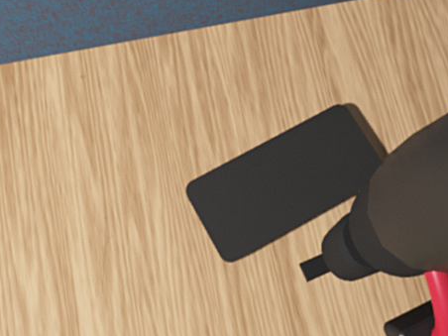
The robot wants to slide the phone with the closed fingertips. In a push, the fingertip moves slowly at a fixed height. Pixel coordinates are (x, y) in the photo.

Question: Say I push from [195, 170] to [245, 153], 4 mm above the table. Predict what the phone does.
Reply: It slides along with almost no turn.
